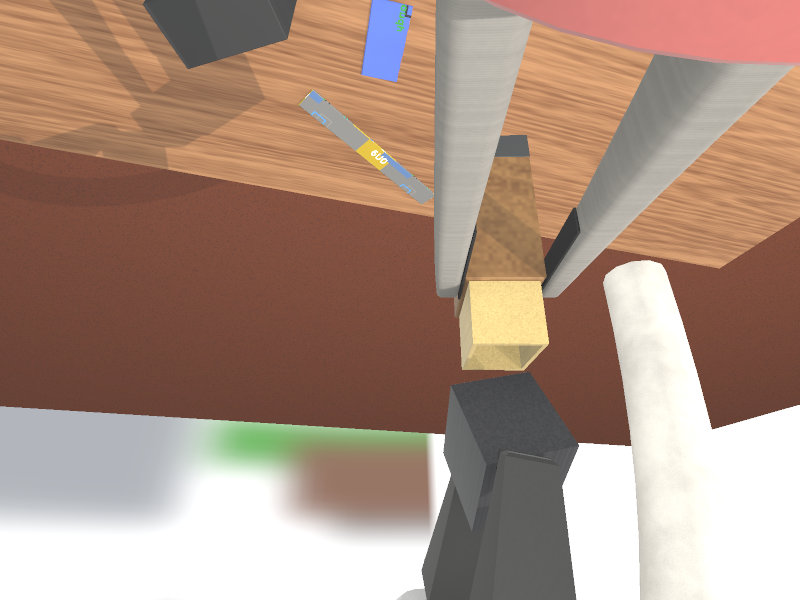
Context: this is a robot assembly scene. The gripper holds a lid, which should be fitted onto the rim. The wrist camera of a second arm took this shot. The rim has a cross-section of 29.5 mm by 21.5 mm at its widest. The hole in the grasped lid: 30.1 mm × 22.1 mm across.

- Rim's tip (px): (501, 358)
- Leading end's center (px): (483, 413)
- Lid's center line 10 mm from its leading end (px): (496, 438)
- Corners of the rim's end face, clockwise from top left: (473, 343), (549, 343), (523, 370), (461, 370)
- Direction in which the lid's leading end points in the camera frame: [-0.22, -0.58, 0.79]
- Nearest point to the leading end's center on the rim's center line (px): (505, 408)
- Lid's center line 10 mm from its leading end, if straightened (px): (485, 445)
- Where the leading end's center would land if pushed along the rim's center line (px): (480, 367)

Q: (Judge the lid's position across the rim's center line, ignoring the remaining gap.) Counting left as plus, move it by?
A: -7 mm

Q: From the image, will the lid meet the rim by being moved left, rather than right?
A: No

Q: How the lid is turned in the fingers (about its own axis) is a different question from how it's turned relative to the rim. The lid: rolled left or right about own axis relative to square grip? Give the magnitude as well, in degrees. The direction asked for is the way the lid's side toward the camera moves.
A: 10.2° right

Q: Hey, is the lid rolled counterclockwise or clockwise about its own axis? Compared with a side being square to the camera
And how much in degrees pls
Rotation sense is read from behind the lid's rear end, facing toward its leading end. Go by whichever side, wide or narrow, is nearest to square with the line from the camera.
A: 23.7° clockwise

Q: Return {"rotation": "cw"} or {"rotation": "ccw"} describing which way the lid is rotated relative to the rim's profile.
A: {"rotation": "cw"}

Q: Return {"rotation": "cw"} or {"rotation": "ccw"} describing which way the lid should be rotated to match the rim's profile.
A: {"rotation": "ccw"}

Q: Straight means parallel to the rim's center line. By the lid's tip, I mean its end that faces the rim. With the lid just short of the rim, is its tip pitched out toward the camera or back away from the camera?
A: Back away from the camera

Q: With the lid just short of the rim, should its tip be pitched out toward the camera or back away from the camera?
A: Out toward the camera

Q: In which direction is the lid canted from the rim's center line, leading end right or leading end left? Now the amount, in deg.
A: 19.6° left

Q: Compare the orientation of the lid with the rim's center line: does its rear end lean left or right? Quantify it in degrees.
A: 19.6° right

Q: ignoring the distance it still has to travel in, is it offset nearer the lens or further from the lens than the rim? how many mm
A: further from the lens, 10 mm
